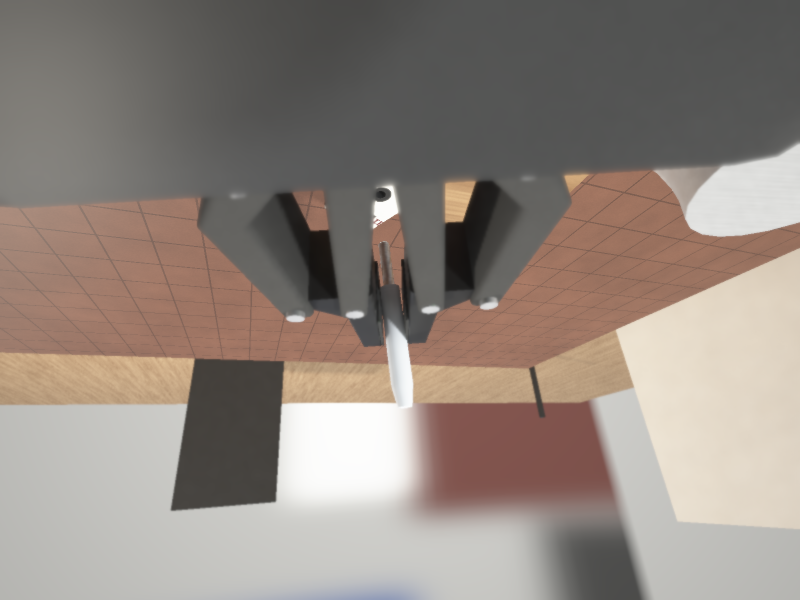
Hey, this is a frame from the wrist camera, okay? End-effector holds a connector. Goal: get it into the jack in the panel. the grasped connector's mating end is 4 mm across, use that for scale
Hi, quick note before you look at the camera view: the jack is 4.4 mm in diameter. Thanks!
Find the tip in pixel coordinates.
(383, 242)
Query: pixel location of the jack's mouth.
(380, 194)
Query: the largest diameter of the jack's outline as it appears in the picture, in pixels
11 px
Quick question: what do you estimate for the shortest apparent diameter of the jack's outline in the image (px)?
7 px
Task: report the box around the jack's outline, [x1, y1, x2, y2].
[375, 190, 385, 198]
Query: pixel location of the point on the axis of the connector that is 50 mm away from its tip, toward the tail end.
(401, 377)
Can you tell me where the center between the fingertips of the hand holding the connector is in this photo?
(393, 317)
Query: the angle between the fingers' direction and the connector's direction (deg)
95°
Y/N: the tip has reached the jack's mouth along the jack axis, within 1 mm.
No
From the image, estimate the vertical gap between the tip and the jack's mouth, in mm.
24.8 mm
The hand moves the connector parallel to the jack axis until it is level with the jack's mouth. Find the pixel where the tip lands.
(380, 190)
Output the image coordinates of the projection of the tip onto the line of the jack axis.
(383, 246)
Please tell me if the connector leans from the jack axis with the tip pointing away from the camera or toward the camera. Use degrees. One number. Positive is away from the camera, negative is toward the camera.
-6
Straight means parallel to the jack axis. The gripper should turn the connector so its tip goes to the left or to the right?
So the tip goes to the right.
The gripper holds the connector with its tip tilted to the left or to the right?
The tip is tilted to the left.
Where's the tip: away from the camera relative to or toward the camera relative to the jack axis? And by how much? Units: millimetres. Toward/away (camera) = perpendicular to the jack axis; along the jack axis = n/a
Toward, 2.4 mm
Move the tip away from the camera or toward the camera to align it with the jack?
Away
